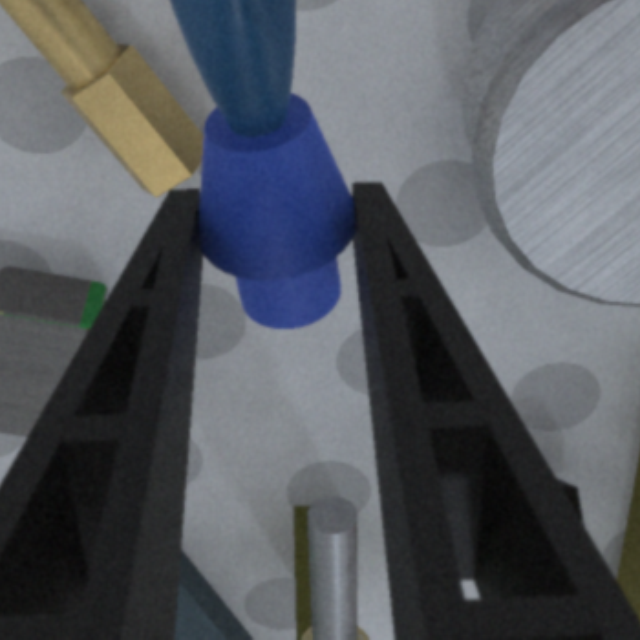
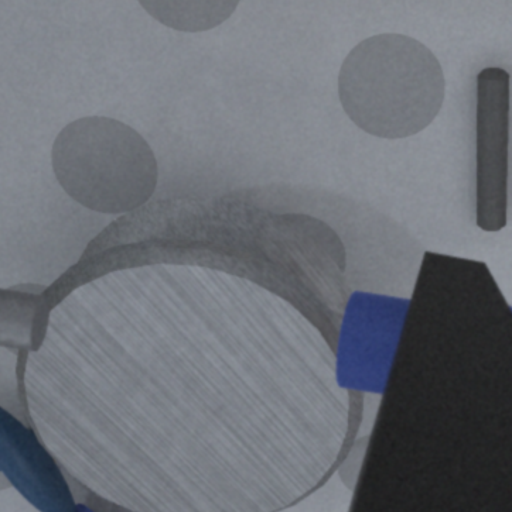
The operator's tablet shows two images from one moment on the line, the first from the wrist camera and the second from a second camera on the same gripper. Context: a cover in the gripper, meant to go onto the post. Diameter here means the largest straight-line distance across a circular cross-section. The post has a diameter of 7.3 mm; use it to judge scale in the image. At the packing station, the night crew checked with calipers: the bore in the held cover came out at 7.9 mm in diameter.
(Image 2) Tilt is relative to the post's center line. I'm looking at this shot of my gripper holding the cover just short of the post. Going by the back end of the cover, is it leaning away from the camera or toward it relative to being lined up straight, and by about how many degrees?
Toward the camera, 10.6°
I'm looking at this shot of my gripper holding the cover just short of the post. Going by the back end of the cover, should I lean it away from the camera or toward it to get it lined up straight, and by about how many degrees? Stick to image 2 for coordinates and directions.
Away from the camera, 10.6°
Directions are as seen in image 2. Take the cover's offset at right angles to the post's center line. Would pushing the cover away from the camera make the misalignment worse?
No
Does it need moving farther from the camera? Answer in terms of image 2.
Yes.
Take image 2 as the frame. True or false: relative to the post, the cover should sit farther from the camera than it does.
True
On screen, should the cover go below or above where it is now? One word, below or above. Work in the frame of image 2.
below
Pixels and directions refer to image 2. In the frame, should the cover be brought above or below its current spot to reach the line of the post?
Below
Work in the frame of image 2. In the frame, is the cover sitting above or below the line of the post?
Above
